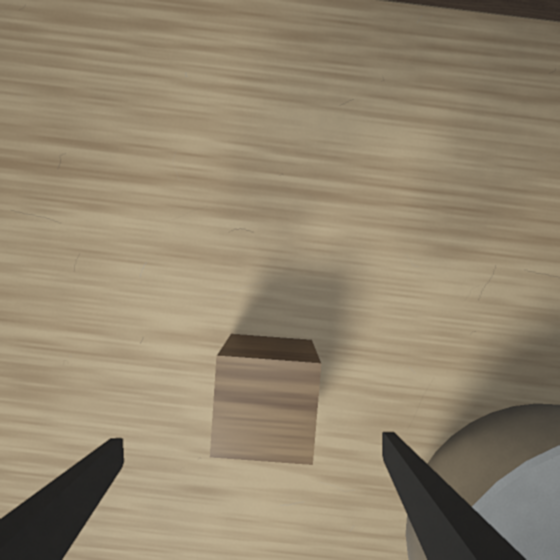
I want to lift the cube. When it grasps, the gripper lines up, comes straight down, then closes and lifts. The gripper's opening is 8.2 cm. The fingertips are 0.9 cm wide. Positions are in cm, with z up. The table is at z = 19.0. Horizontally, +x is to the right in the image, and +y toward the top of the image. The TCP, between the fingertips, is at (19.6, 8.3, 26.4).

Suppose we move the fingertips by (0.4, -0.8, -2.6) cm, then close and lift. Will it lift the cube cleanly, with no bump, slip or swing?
No
